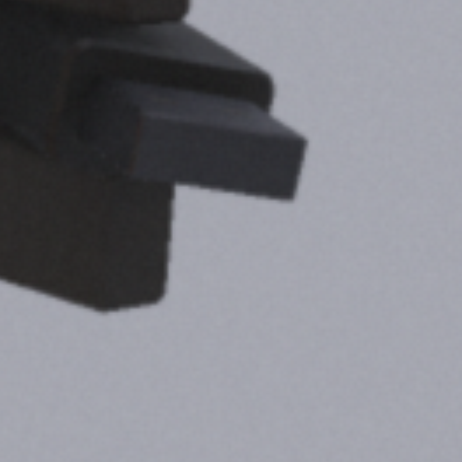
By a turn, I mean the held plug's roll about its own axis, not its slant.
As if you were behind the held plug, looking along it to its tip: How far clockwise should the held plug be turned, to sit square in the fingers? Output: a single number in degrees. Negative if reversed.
7.8
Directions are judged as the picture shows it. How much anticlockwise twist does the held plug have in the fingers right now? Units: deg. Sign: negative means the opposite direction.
-7.8
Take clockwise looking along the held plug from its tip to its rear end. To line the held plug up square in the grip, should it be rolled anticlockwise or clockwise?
anticlockwise
